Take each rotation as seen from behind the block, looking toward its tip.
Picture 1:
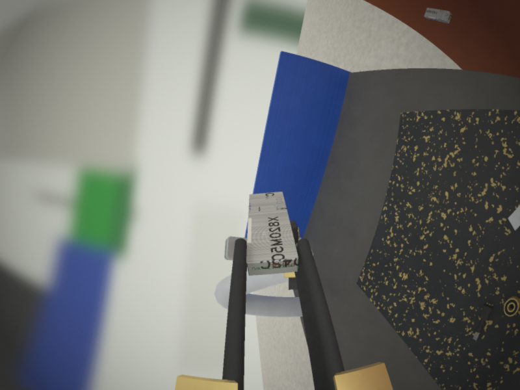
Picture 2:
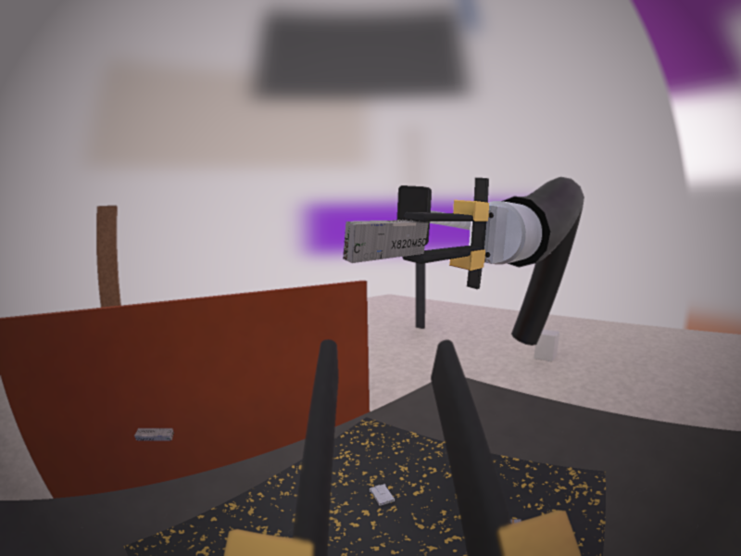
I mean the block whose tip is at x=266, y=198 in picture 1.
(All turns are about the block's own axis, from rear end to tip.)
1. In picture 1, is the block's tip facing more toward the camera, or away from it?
Away

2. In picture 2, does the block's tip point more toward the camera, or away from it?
Toward

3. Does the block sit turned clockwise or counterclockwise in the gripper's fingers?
Counterclockwise
